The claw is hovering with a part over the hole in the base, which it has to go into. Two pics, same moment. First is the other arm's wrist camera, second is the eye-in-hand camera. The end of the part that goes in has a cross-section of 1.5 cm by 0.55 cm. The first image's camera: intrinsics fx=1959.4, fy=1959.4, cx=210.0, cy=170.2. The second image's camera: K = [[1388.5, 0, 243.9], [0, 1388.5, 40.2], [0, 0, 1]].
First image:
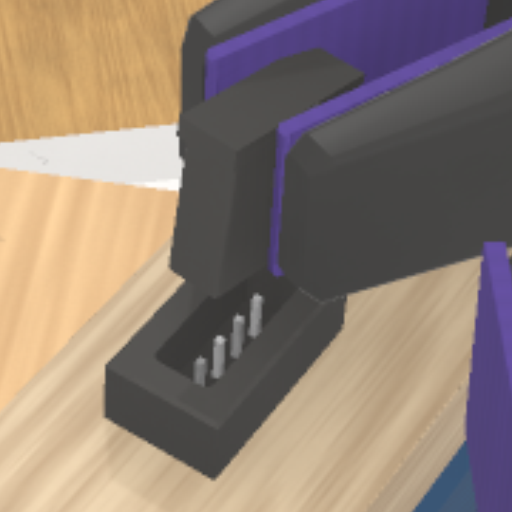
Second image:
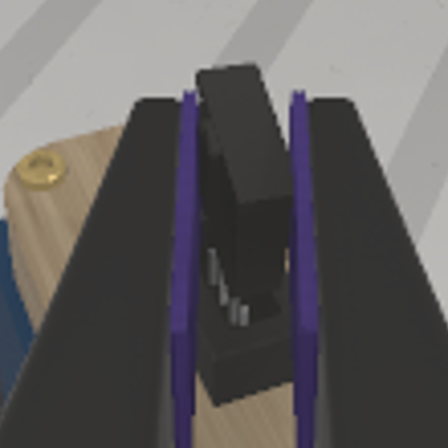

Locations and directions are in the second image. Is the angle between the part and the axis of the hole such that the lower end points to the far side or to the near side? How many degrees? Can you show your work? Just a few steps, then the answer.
If it were straight, the part would be seen about 45° from end-on
It's seen about 37° from end-on
Its tail end leans 45 - 37 = 8° to the near side, so its lower end points to the far side
=> 8 degrees to the far side
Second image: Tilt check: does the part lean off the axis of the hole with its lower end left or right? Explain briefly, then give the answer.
Lower end at [237, 235]
10 mm back along its center line: [243, 172]
If it were straight, that would be at [237, 161]
The difference has a component of 5.9 px right
At about 10.39 px/mm, that's 5.9 / 10.39 = 0.6 mm
Its tail end leans asin(0.6 / 10) = 3° that way, so its lower end points left
=> Left
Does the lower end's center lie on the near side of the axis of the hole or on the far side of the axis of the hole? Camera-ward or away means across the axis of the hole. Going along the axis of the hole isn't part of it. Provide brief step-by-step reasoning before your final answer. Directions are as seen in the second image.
The second image: lower end at [237, 235], hole at [228, 269]
The first image: lower end at [247, 247], hole at [230, 317]
Let g be the gap along the axis, d the offset away from the second image's camera, and s the offset to the right in the second image
s ≈ 0.9 mm
In the second image it looks 3.4 mm out along the axis: 0.69 g + 0.72 d = 3.4
In the first image it looks 6.0 mm out along the axis: 0.66 g - 0.46 d + 0.6 s = 6.0
Solving: g = 6.9 mm, d = -1.9 mm
=> Near side
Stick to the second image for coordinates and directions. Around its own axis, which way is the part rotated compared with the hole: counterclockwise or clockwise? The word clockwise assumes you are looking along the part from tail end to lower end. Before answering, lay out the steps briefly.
Across its lower end, its midline runs from [210, 239] to [263, 230]
Matched to the hole, that would run from [211, 242] to [262, 228]
So it's rolled about 8° clockwise
=> Clockwise
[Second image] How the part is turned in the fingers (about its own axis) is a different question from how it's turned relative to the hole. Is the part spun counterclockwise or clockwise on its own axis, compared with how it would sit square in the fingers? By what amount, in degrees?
14 degrees counterclockwise
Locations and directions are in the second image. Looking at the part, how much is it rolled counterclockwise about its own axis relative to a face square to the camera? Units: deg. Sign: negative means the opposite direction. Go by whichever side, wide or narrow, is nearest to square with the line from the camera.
19
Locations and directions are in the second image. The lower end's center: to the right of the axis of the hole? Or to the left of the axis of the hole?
Right
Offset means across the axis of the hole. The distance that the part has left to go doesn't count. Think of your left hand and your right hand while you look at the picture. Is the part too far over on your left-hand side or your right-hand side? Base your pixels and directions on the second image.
It's too far over on the right-hand side.
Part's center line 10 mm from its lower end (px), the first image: [263, 155]
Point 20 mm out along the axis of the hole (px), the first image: [241, 153]
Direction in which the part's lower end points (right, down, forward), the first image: [-0.12, 0.79, 0.60]
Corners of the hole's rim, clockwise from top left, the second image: [176, 228], [227, 214], [284, 313], [229, 330]
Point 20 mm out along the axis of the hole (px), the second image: [229, 124]
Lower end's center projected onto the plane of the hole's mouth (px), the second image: [236, 283]
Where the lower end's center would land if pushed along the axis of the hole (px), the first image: [243, 302]
